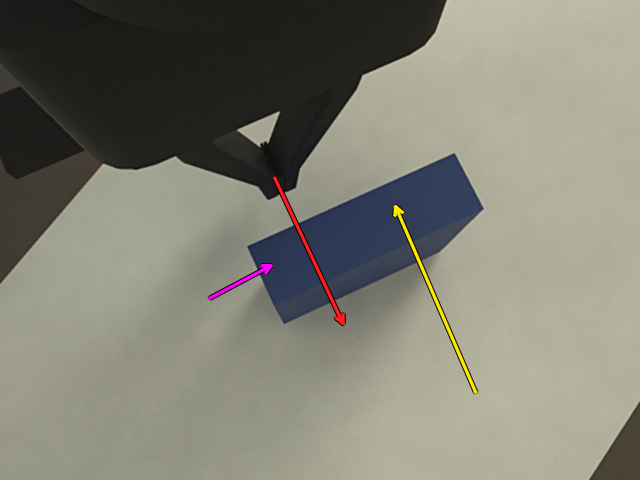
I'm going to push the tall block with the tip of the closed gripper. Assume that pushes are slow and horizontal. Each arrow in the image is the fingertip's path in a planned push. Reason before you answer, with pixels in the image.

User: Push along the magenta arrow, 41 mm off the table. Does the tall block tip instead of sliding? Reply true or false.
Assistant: Center of mass: (358, 249)
Path: (210, 298) to (271, 265)
The push is 41 mm up, and the edge of the base is 31 mm past the center of mass.
Tipping takes table friction over about 0.8, and most tables have less.
Answer: false
